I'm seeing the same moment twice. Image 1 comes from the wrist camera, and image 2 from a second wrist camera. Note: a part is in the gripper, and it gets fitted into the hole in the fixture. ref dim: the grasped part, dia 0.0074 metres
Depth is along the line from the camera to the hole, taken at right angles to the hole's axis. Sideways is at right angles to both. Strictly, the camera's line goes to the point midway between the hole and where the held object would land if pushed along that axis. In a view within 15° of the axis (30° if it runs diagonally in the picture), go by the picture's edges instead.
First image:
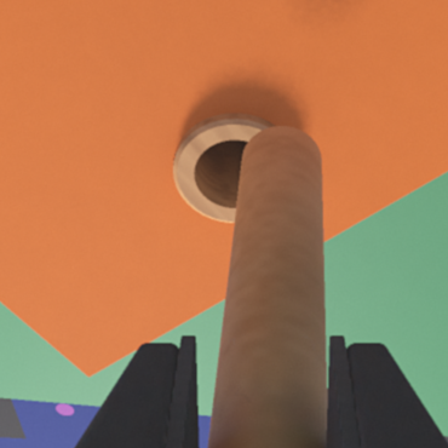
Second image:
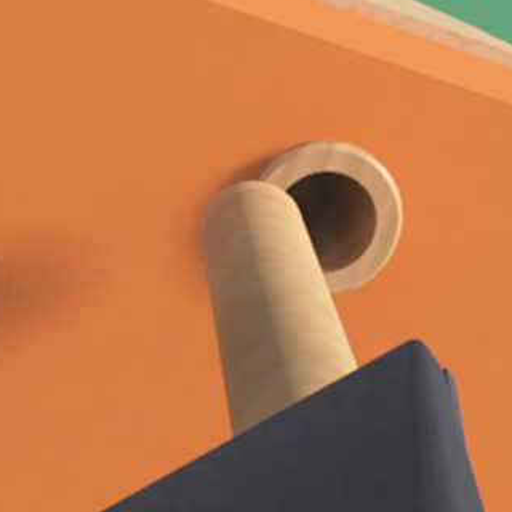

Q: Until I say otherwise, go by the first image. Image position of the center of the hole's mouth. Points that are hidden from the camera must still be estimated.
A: [235, 174]
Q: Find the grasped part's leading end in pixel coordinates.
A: [282, 157]
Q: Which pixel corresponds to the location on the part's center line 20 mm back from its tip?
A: [276, 283]
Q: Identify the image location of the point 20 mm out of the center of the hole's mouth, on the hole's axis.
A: [229, 309]
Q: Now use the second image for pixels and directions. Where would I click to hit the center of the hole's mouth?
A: [325, 222]
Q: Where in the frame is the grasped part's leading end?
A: [249, 225]
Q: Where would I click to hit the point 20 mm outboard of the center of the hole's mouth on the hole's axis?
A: [384, 313]
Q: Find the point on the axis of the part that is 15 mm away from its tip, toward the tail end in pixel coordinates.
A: [272, 311]
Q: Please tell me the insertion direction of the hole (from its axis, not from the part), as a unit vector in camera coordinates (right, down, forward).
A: [-0.19, -0.26, 0.95]
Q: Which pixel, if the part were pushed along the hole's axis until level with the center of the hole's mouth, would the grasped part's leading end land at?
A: [243, 210]
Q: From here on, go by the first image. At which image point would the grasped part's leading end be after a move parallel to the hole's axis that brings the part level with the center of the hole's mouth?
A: [281, 135]
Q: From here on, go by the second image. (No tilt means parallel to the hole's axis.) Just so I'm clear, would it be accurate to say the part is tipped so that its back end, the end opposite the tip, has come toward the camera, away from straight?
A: No
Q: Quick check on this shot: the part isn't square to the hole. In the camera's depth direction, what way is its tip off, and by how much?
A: Toward the camera, 3°
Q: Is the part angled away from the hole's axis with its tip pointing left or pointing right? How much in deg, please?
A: 4° right
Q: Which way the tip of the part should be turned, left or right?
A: It should be turned to the left.
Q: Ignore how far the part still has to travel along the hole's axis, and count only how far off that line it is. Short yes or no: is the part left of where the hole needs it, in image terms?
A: Yes
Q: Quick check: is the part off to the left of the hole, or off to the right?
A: It's off to the left.
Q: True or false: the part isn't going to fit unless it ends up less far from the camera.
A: False
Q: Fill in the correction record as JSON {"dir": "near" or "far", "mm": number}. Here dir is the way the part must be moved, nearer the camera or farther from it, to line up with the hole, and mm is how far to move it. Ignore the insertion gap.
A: {"dir": "far", "mm": 4}
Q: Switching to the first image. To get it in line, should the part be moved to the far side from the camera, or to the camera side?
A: To the far side from the camera, 5 mm.
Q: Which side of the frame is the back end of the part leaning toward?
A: Left
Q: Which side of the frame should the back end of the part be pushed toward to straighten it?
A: Right
